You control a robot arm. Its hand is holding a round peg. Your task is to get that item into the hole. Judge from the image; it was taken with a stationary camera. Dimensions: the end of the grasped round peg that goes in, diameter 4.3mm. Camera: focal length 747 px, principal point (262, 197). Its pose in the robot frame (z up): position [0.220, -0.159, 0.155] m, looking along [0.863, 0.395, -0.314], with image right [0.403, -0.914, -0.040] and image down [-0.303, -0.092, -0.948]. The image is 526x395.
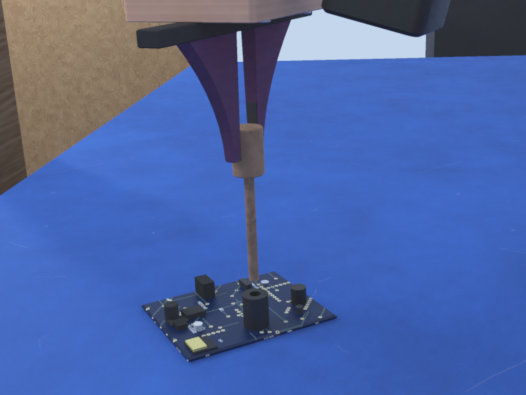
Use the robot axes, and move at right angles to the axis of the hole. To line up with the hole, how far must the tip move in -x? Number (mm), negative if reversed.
0

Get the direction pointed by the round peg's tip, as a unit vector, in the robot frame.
[0.00, 0.00, -1.00]

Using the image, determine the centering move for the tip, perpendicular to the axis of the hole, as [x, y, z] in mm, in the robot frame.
[0.1, -0.1, 0.0]

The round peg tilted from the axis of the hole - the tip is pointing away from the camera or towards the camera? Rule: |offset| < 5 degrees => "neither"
neither
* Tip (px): (254, 279)
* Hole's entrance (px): (255, 293)
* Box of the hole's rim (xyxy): [249, 291, 260, 296]
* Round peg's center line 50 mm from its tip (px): (248, 167)
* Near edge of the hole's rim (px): (255, 296)
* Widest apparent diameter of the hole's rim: 12 px
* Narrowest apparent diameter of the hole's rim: 5 px
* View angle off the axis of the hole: 64 degrees
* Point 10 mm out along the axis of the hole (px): (254, 272)
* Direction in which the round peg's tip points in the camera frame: [0.04, 0.95, 0.32]

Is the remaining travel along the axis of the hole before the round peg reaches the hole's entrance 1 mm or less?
No
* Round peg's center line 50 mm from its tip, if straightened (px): (248, 167)
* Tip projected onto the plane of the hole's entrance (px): (254, 293)
